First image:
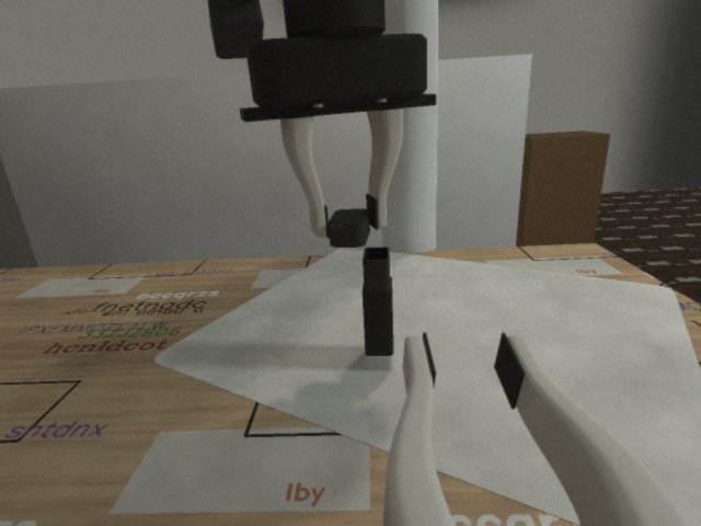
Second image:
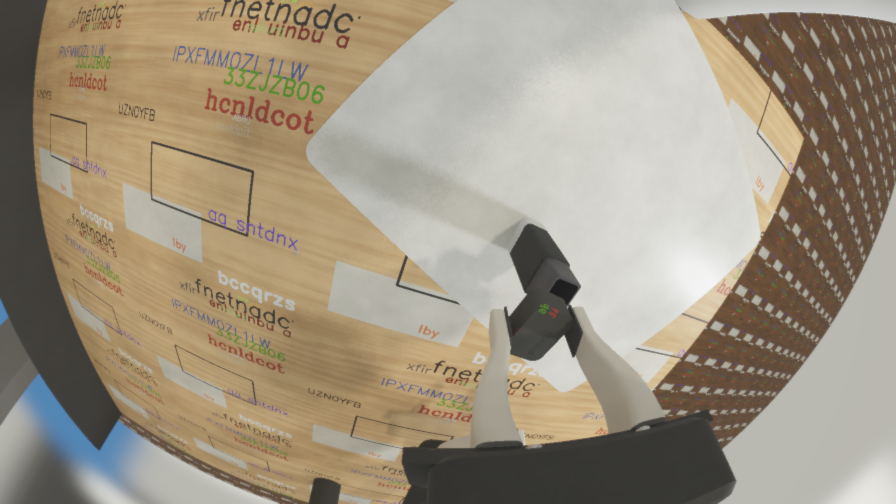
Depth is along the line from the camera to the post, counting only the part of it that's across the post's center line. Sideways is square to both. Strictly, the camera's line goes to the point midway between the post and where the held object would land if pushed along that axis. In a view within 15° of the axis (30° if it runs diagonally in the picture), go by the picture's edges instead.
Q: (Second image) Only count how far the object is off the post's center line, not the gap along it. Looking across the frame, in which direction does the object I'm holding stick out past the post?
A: To the left.

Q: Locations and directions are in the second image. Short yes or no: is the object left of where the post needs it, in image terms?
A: Yes

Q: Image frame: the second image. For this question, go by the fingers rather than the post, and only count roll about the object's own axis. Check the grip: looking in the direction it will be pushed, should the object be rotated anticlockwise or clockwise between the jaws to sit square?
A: It should be rotated anticlockwise between the jaws.

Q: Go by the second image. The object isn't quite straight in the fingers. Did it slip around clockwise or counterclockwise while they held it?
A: It slipped around clockwise, 28 degrees.

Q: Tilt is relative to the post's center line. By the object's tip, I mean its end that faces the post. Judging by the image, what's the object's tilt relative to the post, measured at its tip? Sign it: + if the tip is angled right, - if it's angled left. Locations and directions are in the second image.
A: 2°

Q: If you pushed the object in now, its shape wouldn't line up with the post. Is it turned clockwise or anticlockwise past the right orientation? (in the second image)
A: It's turned clockwise past it.

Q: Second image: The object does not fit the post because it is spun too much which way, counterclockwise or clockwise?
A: clockwise
